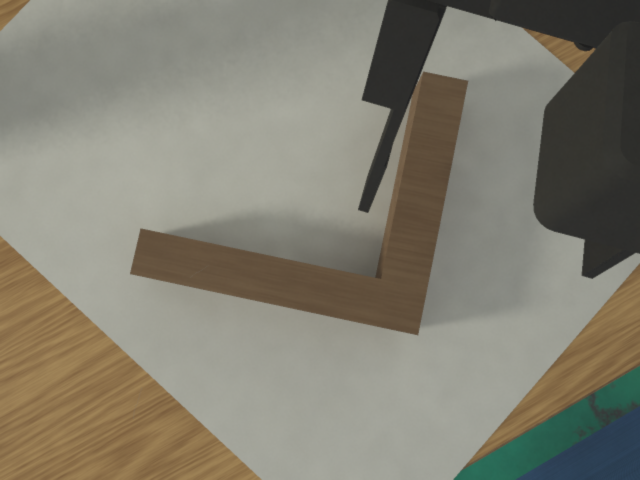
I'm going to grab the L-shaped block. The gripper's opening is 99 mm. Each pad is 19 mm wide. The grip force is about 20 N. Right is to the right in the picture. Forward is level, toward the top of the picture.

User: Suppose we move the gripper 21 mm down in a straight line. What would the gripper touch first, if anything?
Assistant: Nothing
